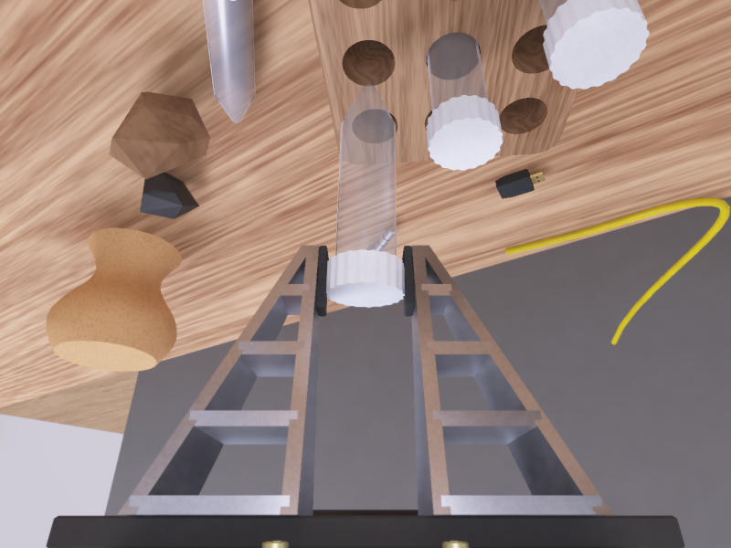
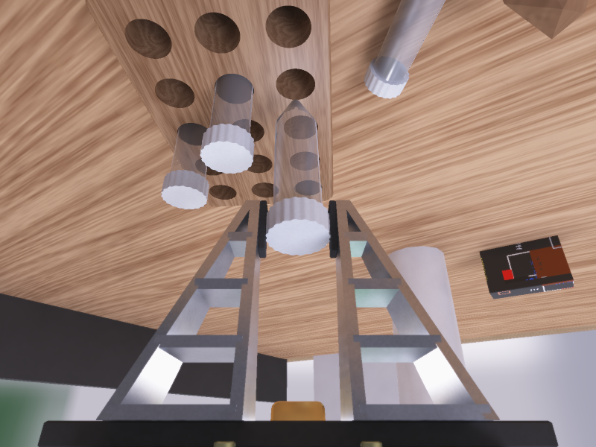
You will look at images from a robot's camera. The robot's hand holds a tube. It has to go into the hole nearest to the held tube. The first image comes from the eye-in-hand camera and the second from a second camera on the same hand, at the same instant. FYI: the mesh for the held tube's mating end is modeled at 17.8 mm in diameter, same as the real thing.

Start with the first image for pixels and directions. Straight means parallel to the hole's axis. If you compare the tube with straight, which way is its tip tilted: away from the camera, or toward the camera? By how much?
Toward the camera, 8 degrees
